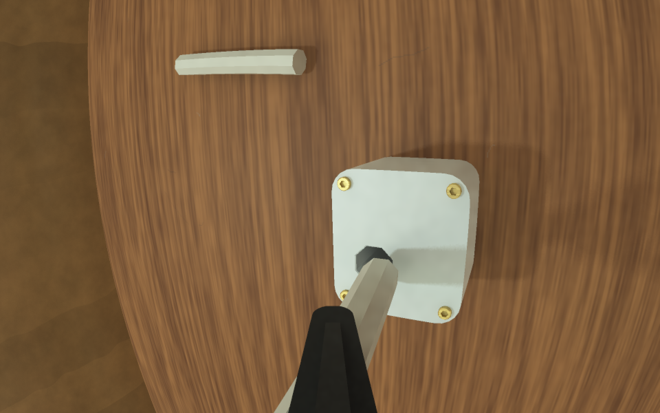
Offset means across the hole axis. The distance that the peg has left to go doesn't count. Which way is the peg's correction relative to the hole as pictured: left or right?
Left
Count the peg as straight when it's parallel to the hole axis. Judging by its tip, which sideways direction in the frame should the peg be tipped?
Right
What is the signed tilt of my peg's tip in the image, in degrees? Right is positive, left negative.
-9°
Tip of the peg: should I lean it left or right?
Right.
